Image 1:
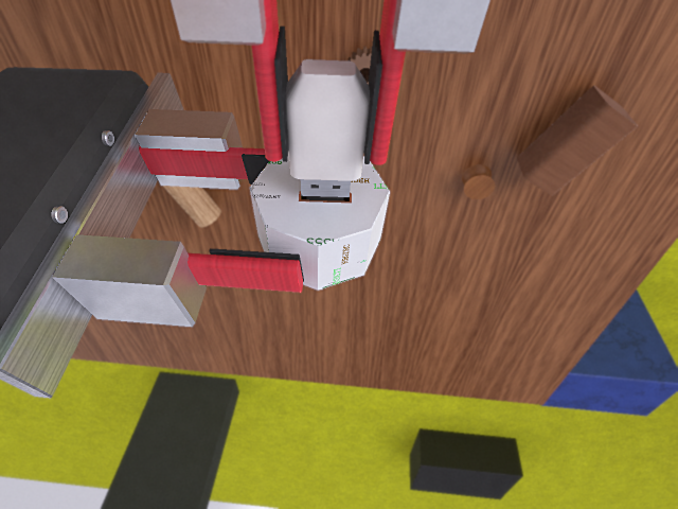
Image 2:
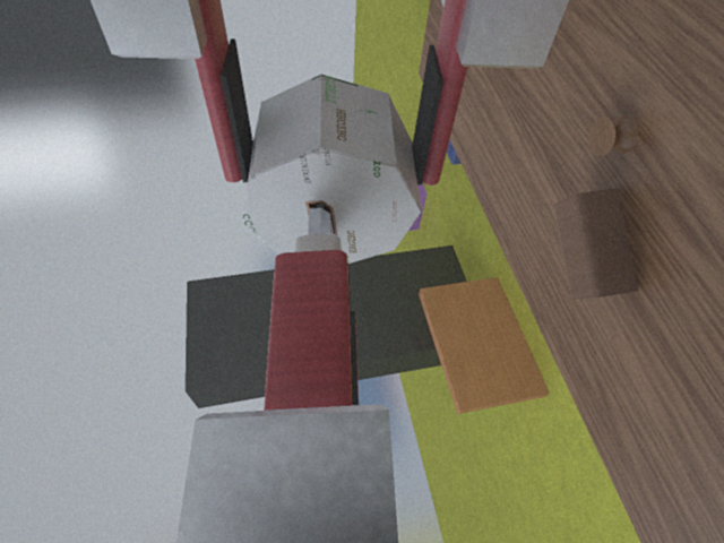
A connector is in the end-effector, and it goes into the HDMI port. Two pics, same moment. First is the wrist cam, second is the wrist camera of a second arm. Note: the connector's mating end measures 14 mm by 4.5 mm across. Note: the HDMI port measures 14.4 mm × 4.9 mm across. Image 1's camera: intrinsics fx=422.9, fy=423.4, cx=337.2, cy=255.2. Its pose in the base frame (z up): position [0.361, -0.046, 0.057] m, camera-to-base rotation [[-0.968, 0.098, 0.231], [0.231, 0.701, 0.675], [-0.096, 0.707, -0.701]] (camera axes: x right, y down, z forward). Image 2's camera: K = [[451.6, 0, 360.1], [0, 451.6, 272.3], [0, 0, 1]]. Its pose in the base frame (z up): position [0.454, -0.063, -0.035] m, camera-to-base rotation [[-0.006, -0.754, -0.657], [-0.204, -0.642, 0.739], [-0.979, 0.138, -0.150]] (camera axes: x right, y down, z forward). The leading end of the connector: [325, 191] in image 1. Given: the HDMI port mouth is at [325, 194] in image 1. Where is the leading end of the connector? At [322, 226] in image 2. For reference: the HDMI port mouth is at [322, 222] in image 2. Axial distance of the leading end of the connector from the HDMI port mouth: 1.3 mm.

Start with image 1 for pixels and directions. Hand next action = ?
It's lined up and straight, so slide it straight in.
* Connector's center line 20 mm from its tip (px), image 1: [326, 136]
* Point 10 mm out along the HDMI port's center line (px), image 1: [325, 169]
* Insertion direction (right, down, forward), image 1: [-0.04, 0.58, 0.81]
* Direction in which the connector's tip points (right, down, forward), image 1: [-0.04, 0.58, 0.81]
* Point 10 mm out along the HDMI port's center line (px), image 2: [322, 257]
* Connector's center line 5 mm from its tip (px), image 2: [322, 244]
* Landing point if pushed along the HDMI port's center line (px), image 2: [322, 222]
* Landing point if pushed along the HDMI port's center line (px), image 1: [325, 194]
